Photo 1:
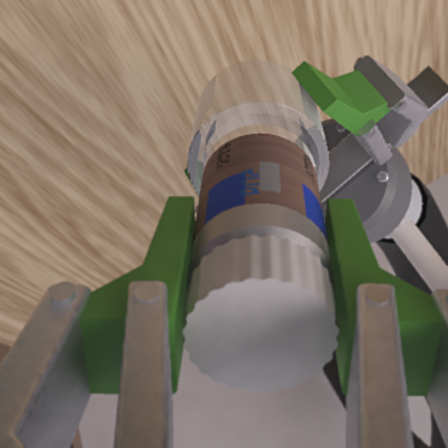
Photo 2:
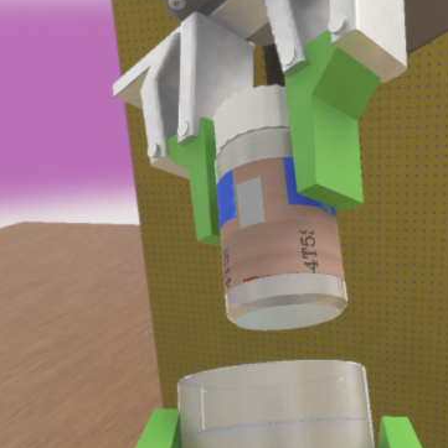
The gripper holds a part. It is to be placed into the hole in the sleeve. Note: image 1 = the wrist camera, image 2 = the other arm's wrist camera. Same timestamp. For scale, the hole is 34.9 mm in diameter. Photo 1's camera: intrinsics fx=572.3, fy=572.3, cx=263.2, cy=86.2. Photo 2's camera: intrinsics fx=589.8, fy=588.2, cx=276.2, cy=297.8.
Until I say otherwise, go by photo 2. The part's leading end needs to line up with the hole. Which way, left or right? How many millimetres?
Left, 5.3 mm

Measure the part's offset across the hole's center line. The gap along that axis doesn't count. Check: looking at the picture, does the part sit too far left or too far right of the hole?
Too far right

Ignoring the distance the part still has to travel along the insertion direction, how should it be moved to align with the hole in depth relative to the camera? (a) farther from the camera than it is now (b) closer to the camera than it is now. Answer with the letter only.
b
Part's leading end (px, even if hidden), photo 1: x=259, y=169
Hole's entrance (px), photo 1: x=258, y=165
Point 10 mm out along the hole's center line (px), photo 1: x=258, y=183
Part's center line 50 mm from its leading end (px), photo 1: x=260, y=302
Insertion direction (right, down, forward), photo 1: [-0.02, -0.40, 0.92]
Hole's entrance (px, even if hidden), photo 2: x=271, y=376
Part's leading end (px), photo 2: x=288, y=318
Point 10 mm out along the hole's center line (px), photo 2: x=268, y=336
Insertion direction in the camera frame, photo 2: [0.08, 0.96, -0.26]
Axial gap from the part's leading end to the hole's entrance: 15.6 mm
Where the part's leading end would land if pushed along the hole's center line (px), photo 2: x=293, y=378
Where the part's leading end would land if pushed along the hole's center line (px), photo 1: x=258, y=142

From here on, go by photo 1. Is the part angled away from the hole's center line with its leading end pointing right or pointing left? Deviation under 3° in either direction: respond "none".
none

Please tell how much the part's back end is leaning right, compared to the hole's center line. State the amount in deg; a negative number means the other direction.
-0.6
